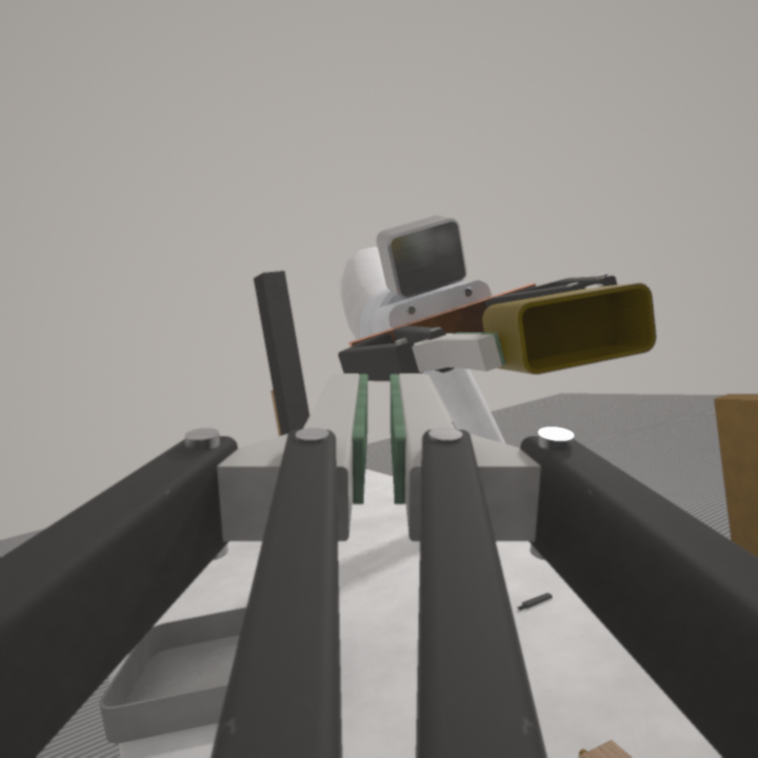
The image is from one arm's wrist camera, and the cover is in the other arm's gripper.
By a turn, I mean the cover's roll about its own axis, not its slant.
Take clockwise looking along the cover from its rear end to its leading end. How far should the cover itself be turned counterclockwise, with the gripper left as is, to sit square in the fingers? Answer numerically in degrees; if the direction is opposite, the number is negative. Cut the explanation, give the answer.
-8
